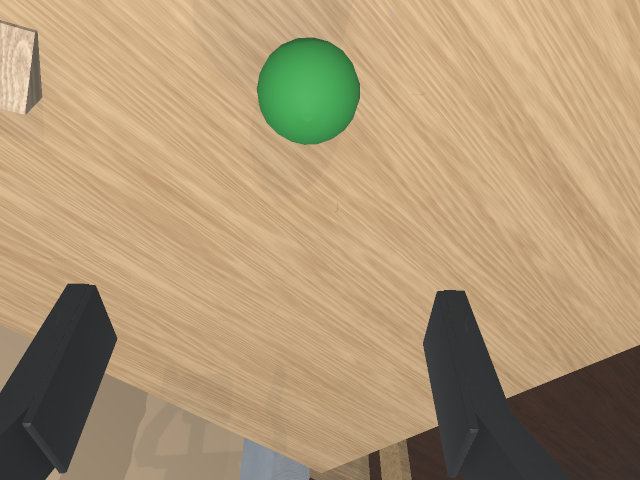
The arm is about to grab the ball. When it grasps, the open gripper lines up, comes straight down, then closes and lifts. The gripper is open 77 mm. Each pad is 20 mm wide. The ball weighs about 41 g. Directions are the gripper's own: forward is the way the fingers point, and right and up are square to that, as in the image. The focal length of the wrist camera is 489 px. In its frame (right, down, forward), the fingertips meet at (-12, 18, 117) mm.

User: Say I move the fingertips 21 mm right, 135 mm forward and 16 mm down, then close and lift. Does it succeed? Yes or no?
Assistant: No

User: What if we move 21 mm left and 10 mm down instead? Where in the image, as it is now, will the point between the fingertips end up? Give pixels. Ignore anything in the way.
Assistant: (186, 340)

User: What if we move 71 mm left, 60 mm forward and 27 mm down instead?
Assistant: (92, 232)
